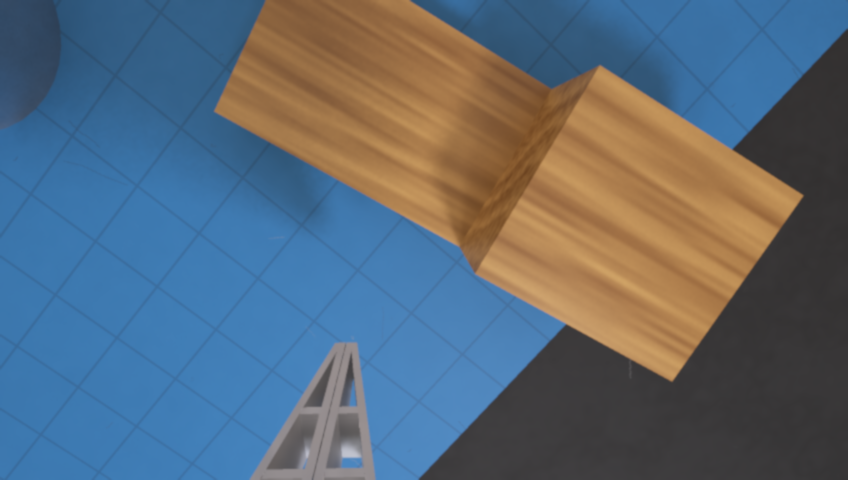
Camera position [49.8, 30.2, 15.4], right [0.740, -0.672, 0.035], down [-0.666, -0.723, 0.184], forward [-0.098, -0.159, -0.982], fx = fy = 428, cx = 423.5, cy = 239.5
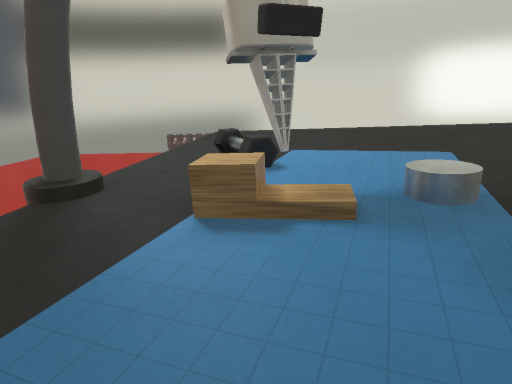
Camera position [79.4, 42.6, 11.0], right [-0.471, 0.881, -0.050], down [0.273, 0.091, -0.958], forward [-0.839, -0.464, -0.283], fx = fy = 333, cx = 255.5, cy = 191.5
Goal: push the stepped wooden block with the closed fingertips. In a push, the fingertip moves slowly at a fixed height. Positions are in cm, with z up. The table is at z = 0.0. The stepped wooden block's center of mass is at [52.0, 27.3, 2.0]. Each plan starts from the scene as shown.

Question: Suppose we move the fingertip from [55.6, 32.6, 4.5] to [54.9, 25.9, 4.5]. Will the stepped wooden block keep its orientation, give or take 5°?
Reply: No.

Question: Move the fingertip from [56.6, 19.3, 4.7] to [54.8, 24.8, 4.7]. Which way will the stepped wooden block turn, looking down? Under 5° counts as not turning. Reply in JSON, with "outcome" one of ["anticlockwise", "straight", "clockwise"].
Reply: {"outcome": "anticlockwise"}

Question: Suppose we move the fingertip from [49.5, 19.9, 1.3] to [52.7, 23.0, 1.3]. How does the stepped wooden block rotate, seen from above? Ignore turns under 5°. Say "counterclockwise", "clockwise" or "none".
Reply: counterclockwise

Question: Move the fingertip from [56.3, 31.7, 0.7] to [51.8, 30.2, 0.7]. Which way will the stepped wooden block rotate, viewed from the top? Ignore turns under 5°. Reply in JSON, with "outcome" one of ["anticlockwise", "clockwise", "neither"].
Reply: {"outcome": "anticlockwise"}

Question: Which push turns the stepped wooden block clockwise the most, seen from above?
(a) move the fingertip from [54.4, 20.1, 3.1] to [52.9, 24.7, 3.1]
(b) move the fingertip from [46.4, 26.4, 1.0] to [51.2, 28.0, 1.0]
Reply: (b)

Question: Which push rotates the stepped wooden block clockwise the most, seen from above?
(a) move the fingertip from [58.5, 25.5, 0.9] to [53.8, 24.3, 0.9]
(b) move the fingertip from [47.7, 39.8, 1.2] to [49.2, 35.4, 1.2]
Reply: (a)
